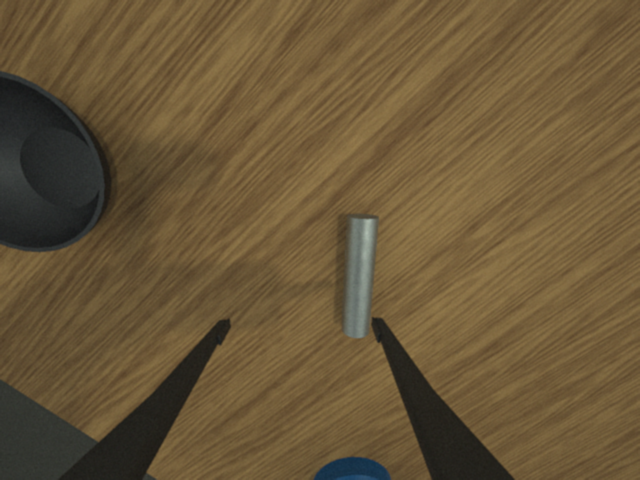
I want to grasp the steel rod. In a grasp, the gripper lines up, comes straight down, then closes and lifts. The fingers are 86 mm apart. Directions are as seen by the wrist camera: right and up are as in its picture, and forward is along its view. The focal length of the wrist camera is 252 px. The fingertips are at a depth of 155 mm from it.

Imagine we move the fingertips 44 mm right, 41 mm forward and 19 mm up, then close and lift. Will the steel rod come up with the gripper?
No

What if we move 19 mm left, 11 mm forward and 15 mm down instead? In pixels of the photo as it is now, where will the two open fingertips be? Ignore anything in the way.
(207, 340) and (338, 338)

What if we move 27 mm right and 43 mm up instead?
(275, 252) and (415, 250)

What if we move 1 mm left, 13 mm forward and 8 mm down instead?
(236, 327) and (365, 326)

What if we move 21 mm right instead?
(264, 322) and (404, 320)
